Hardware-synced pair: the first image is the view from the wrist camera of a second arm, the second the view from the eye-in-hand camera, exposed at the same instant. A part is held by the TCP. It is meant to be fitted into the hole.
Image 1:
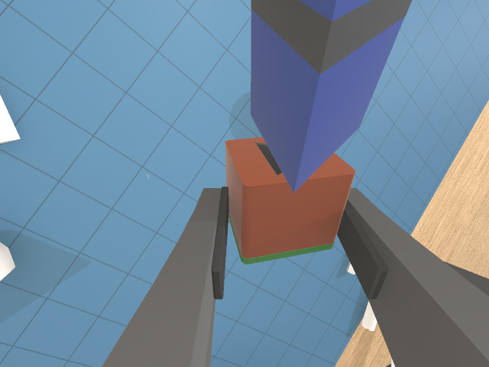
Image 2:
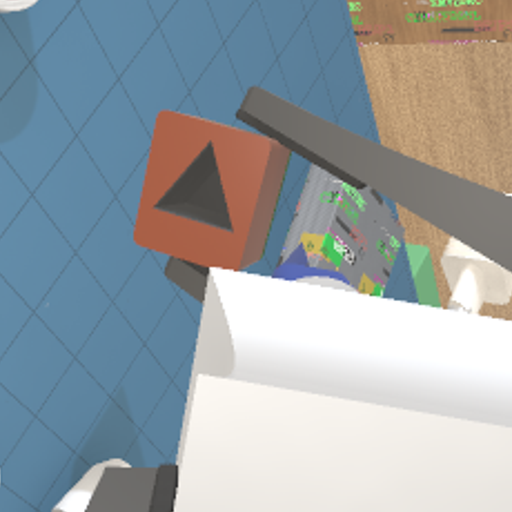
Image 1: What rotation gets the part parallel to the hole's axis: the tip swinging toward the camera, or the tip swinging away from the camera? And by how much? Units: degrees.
17° toward

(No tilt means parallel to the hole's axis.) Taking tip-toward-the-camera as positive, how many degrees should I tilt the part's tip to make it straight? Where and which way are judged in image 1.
17 degrees

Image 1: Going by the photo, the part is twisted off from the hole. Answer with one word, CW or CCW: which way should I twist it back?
CW

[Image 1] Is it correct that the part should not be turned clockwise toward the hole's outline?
No

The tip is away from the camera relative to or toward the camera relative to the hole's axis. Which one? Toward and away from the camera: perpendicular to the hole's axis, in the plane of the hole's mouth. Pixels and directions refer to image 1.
toward

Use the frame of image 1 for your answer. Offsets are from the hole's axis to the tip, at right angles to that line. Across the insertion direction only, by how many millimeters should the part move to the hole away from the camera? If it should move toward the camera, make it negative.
+30.7 mm

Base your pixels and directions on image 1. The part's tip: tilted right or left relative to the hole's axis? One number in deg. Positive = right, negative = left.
-1

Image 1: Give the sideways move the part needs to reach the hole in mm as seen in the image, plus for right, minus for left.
-2.8 mm

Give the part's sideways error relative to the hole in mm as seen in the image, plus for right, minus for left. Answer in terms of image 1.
+2.8 mm

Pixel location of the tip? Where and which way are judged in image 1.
(299, 144)

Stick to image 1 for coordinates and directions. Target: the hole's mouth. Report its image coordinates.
(284, 155)

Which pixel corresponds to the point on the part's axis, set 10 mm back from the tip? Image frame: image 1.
(312, 81)

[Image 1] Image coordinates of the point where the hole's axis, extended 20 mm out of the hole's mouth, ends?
(292, 82)

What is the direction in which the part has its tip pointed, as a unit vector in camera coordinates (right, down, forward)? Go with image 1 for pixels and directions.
[0.02, 0.65, 0.76]

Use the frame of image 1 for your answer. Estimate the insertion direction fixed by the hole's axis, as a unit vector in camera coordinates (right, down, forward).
[-0.01, 0.84, 0.55]

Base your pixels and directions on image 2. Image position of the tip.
(290, 287)

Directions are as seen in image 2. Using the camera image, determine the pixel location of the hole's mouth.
(198, 194)

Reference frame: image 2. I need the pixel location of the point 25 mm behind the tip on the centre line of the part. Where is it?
(299, 330)

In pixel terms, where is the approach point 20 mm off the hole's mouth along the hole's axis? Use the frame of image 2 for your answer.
(171, 197)

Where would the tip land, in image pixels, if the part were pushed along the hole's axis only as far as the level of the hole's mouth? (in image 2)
(303, 276)

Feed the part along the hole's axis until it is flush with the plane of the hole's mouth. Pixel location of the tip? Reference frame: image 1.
(286, 229)

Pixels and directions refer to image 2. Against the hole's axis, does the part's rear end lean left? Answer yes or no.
no

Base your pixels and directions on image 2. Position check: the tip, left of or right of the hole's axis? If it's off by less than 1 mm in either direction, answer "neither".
right

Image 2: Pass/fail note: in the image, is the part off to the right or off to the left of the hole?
Off to the right

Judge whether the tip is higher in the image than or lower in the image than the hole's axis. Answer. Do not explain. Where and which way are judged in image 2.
lower

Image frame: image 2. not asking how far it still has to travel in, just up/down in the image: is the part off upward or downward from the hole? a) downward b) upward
a
